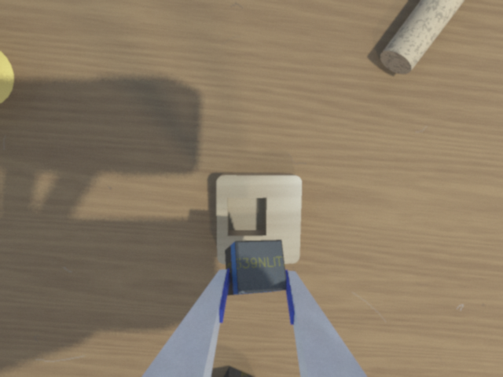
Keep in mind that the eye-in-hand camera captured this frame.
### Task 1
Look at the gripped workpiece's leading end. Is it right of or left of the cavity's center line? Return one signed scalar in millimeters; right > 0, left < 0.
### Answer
-2.5
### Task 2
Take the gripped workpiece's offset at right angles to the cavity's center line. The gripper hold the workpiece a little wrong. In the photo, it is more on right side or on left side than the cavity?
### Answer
Left side
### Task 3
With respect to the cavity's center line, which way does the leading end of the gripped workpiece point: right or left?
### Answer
Left
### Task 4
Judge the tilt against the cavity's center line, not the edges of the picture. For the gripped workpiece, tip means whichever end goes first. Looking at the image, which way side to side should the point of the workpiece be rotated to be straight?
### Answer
Right
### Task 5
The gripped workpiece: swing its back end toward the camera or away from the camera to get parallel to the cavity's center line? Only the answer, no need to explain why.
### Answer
Away
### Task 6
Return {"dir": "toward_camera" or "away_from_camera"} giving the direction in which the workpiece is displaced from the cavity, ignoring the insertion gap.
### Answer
{"dir": "away_from_camera"}
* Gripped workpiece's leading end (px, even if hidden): [246, 271]
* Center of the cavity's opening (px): [247, 217]
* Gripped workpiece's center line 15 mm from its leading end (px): [256, 267]
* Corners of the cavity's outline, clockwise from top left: [227, 197], [266, 197], [266, 235], [227, 236]
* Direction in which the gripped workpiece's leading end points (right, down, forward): [-0.28, 0.37, 0.89]
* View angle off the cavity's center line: 14°
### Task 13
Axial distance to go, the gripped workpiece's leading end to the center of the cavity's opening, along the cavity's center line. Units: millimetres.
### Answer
Hard to tell when looking along the axis: roughly 23 to 39 mm. A look from the side would settle it.
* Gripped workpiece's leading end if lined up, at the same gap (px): [248, 231]
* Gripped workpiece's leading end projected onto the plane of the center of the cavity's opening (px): [245, 249]
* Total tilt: 33°
